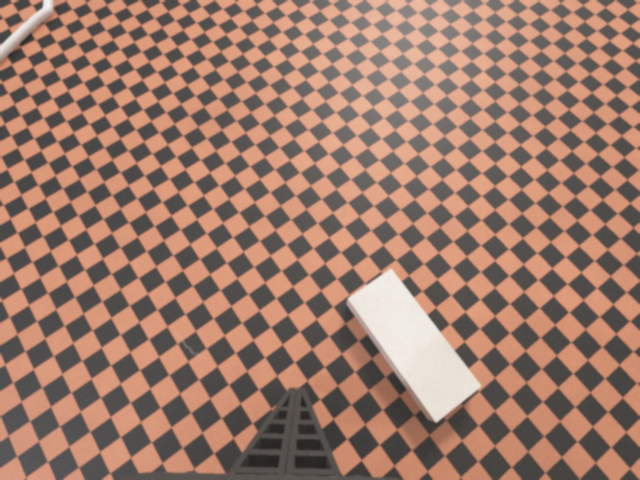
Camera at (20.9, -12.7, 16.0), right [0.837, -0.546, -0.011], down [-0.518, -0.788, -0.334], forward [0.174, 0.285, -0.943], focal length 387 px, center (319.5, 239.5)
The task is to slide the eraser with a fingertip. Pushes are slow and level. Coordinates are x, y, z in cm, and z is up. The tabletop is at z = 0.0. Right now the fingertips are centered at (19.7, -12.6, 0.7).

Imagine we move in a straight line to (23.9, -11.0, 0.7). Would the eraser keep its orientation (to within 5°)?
No.
